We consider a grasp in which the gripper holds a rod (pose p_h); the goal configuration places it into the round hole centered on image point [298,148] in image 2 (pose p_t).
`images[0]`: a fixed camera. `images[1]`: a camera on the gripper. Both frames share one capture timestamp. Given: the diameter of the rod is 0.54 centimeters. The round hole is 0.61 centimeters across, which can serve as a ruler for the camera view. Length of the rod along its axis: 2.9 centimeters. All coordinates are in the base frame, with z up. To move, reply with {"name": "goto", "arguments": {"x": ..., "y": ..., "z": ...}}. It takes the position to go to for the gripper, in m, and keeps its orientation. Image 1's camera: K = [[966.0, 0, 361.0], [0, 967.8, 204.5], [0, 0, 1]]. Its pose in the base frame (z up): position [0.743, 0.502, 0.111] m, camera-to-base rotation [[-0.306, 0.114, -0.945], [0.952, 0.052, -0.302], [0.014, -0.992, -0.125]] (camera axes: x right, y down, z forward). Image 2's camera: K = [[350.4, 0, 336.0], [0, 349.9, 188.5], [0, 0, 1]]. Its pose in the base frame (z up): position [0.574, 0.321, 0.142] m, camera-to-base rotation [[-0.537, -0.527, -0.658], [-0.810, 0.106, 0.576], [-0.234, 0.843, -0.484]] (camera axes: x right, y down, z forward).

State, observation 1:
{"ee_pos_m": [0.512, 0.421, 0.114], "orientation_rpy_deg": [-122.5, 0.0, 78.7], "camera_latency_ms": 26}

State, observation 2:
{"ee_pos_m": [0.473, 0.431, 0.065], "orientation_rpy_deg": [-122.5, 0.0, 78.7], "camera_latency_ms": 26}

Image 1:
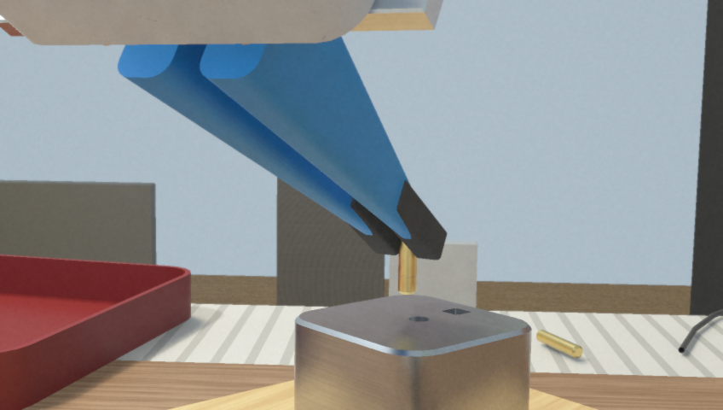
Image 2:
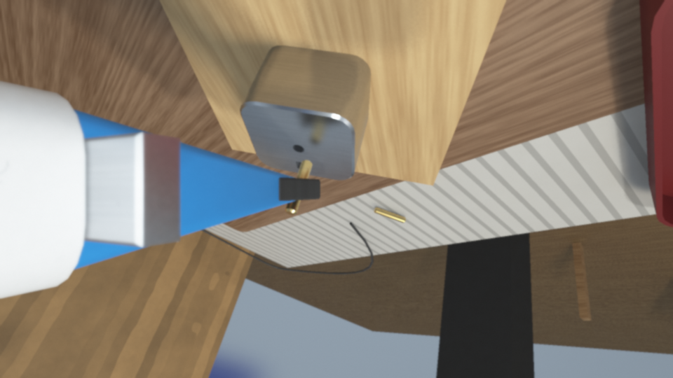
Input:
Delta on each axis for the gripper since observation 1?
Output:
[-0.039, 0.010, -0.049]
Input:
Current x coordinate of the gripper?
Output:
0.473 m
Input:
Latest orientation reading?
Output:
[-122.5, 0.0, 78.7]
